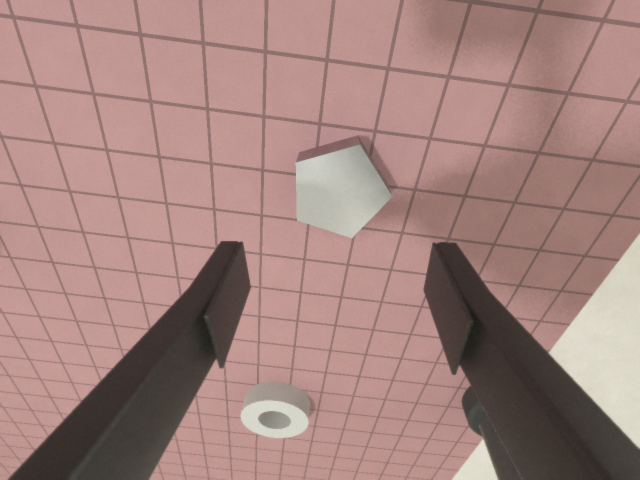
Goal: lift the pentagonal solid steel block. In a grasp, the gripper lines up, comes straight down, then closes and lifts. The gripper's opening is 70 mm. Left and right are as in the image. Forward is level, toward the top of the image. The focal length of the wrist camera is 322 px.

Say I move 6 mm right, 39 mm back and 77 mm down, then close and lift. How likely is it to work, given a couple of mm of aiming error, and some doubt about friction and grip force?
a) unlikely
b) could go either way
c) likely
a

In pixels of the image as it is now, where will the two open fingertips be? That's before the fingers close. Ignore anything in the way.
(290, 243) and (397, 243)

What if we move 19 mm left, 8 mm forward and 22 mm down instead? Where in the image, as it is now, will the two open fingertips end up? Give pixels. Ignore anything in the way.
(214, 220) and (373, 220)

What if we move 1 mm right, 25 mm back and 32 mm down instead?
(270, 268) and (406, 269)

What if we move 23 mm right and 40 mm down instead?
(311, 218) and (455, 219)

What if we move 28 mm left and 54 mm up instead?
(88, 389) and (363, 397)

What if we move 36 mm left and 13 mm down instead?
(172, 244) and (333, 245)

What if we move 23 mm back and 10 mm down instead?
(258, 291) and (413, 294)

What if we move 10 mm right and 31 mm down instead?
(284, 226) and (434, 227)

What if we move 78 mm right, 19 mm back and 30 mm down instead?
(421, 264) and (567, 265)
